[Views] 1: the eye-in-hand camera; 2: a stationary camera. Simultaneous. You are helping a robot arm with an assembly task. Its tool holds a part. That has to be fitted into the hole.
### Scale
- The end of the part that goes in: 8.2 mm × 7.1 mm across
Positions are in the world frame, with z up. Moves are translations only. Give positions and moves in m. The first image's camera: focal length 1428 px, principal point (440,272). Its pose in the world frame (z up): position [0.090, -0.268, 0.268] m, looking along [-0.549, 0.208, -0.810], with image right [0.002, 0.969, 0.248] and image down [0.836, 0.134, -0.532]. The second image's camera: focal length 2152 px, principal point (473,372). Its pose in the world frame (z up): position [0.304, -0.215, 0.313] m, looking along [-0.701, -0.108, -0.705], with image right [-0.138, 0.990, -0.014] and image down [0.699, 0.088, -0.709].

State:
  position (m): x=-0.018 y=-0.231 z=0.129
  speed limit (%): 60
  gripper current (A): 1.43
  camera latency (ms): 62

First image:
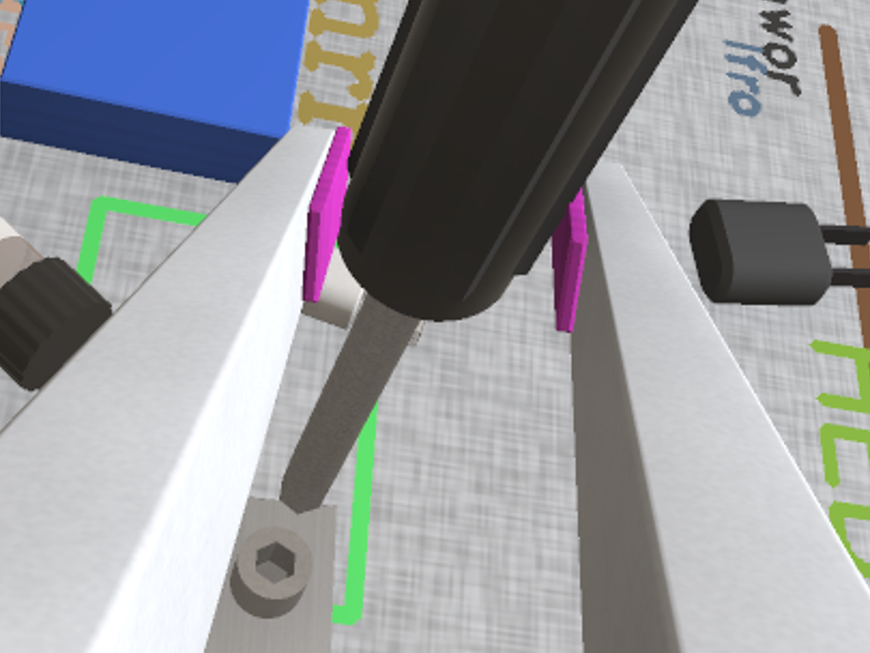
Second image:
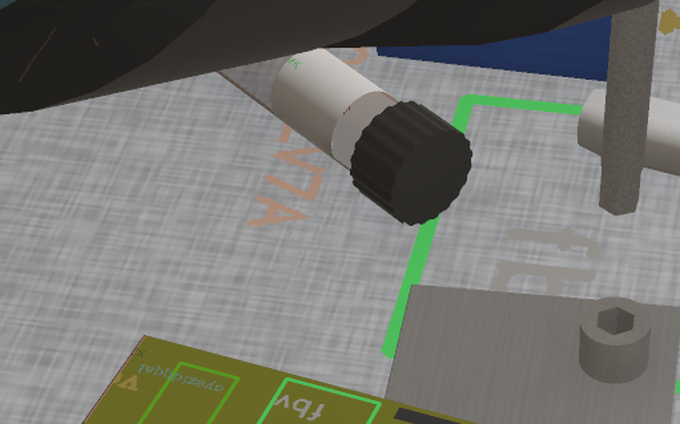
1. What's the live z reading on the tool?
0.129

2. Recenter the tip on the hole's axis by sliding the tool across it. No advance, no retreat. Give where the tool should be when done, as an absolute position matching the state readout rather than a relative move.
x=-0.017 y=-0.231 z=0.129
